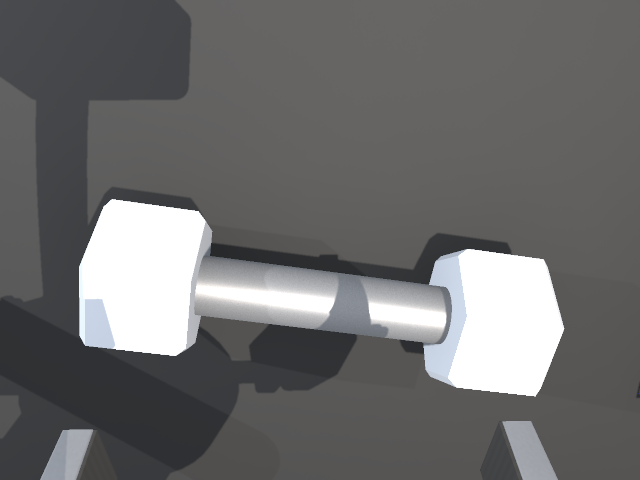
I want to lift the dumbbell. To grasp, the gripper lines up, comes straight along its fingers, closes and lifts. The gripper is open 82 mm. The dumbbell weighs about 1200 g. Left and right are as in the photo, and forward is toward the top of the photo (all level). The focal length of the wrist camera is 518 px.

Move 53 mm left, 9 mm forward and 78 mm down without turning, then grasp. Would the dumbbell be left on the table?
Yes.

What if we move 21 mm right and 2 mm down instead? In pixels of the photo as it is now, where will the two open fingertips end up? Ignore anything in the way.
(210, 443) and (578, 435)

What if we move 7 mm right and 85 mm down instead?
(205, 275) and (428, 274)

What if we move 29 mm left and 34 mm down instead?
(43, 361) and (345, 357)
